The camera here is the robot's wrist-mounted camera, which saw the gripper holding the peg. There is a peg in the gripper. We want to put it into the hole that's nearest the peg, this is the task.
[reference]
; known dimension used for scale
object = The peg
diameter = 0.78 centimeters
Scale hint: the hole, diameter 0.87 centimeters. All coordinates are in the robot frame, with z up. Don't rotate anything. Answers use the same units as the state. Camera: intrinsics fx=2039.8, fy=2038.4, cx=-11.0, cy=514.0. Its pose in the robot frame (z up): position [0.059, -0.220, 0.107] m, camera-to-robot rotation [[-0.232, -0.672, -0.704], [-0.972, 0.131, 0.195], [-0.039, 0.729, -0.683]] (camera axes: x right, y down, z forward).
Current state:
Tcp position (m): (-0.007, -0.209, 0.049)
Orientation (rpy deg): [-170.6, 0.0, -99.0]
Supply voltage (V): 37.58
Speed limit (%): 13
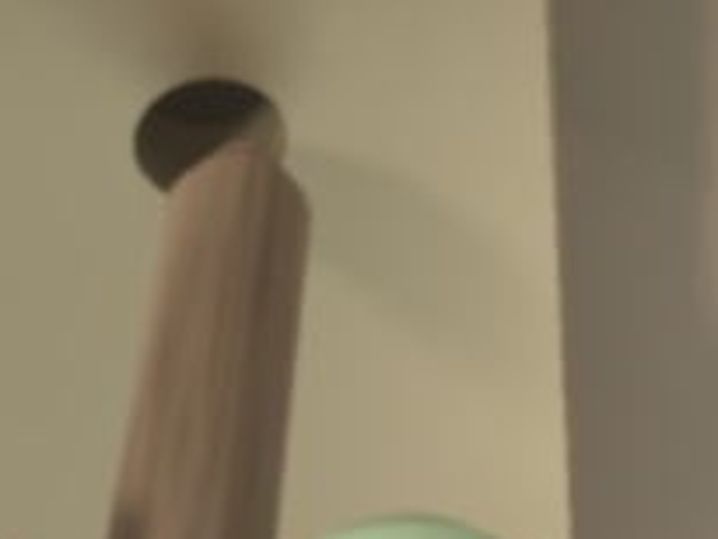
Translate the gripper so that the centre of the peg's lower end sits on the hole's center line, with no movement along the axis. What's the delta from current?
(0.000, 0.002, 0.000)

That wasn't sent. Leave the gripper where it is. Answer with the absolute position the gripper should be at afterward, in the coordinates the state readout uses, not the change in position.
(-0.007, -0.209, 0.049)
